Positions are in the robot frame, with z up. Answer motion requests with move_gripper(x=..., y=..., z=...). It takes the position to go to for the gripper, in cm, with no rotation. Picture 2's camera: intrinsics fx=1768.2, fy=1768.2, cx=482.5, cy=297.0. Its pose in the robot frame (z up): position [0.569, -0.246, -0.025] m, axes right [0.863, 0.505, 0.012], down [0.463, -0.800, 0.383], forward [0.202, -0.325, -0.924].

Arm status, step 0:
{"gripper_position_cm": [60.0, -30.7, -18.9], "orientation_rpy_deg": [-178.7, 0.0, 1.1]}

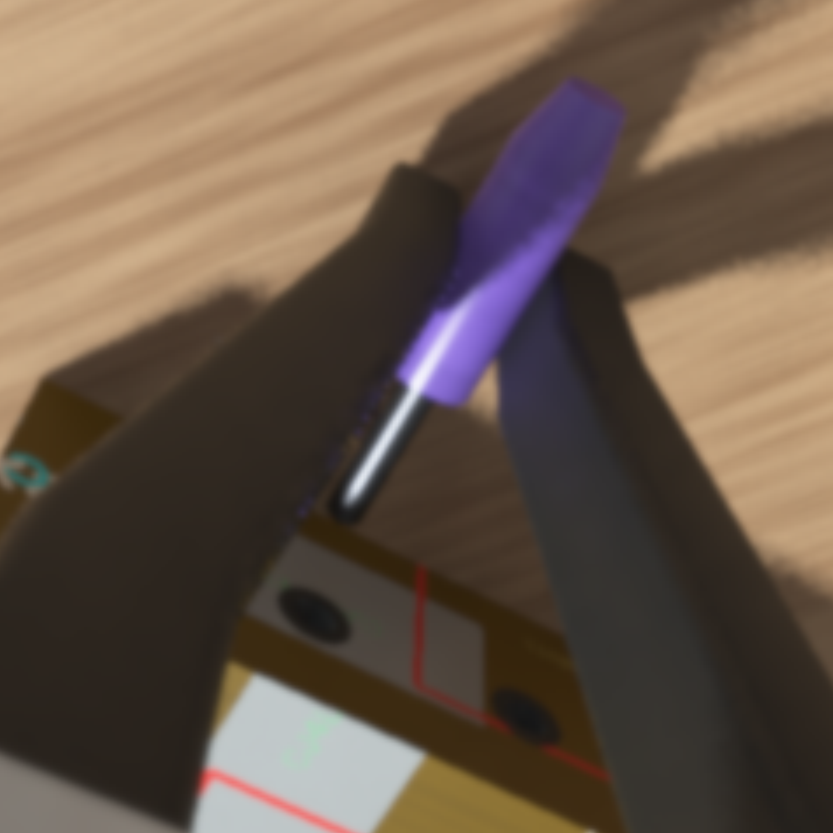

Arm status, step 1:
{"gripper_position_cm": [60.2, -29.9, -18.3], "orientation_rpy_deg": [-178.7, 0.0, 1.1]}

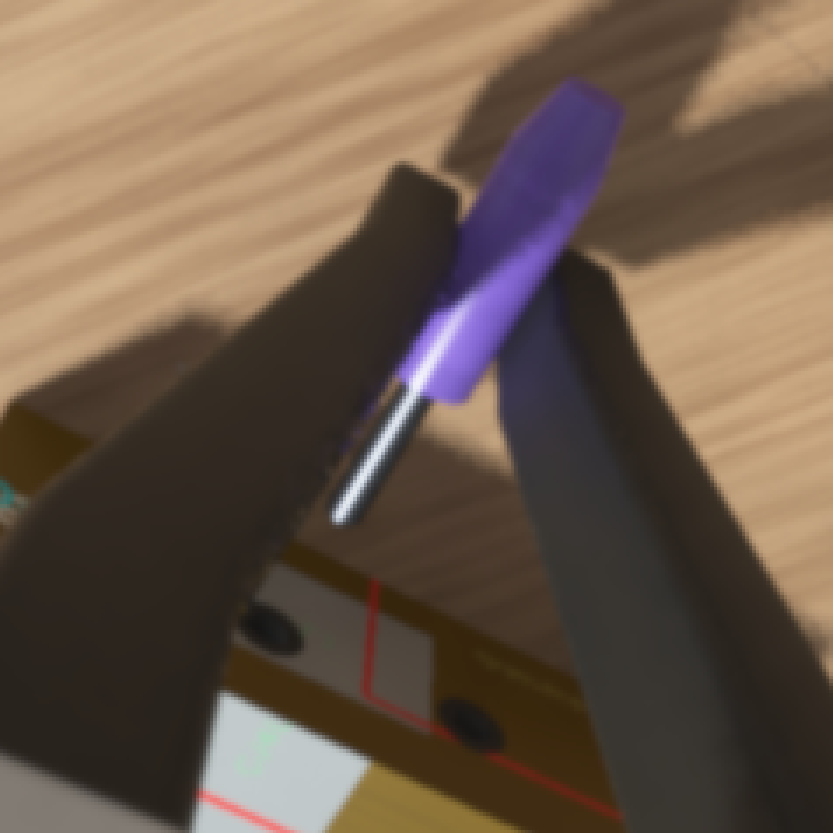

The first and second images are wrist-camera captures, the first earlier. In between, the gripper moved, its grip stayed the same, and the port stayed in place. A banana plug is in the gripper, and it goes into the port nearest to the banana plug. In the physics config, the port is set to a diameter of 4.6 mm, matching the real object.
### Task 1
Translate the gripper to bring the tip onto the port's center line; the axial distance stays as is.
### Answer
move_gripper(x=60.2, y=-29.9, z=-18.3)

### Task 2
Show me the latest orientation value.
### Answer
[-178.7, 0.0, 1.1]

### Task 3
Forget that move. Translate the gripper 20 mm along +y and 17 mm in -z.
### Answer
move_gripper(x=60.2, y=-27.9, z=-20.0)
